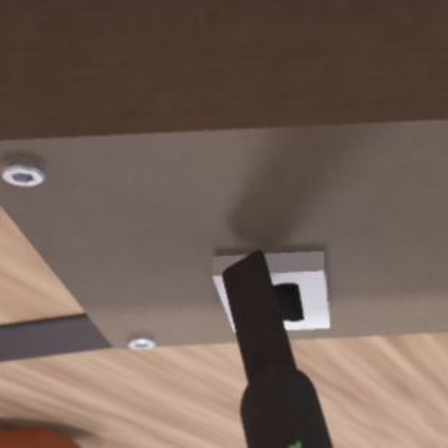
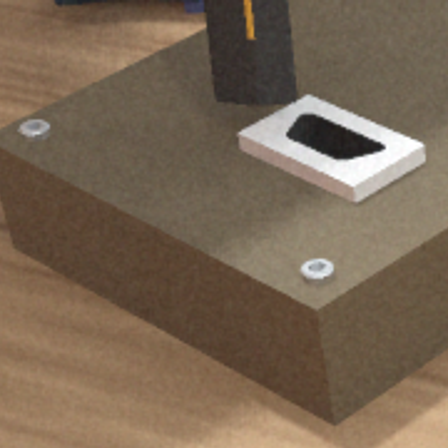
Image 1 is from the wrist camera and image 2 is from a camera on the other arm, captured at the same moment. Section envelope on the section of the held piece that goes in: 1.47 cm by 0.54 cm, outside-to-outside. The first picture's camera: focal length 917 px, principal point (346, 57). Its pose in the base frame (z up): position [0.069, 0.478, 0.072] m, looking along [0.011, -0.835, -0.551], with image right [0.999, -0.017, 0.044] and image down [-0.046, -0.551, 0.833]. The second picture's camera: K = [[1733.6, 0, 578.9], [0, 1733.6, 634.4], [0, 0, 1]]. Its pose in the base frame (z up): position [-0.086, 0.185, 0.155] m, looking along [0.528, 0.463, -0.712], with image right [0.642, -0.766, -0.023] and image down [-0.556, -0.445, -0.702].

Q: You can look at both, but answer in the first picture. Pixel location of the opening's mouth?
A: (275, 304)
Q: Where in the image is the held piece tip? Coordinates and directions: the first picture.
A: (247, 287)
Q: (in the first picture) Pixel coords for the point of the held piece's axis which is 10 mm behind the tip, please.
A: (266, 359)
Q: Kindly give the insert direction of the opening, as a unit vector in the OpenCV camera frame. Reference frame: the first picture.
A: [-0.04, -0.83, 0.55]
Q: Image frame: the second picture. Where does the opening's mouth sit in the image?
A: (330, 138)
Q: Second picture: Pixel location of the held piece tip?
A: (251, 101)
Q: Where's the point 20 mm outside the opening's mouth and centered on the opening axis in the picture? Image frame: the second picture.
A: (311, 2)
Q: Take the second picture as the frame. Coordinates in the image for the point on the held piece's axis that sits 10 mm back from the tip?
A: (243, 27)
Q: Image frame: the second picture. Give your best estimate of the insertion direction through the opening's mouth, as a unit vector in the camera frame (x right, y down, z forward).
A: [0.02, 0.70, 0.71]
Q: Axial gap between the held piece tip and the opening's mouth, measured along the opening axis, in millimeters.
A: 2.3 mm
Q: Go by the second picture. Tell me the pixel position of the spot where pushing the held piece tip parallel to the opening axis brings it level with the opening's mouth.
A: (253, 116)
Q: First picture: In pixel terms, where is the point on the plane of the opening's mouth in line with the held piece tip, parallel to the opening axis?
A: (248, 269)
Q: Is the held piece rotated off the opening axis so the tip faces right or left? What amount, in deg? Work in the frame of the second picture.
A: Left, 3°
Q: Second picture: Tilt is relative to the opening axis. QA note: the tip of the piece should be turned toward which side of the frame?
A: Right
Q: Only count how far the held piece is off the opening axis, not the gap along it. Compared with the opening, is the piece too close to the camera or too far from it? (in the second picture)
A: Too far
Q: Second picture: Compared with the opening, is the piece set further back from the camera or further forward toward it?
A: Further back
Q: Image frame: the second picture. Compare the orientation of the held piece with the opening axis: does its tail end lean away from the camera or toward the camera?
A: Away
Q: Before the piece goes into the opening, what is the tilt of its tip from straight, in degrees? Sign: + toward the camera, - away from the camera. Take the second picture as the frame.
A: +20°
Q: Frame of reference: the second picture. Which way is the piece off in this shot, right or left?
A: It's off to the left.
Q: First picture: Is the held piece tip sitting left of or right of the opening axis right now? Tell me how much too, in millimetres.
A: Left, 3.6 mm
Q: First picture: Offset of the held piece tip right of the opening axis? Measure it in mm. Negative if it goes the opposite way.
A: -3.6
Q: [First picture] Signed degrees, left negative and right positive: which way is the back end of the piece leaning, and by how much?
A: +13°
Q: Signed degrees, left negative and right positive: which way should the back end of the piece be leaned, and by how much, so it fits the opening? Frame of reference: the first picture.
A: -13°
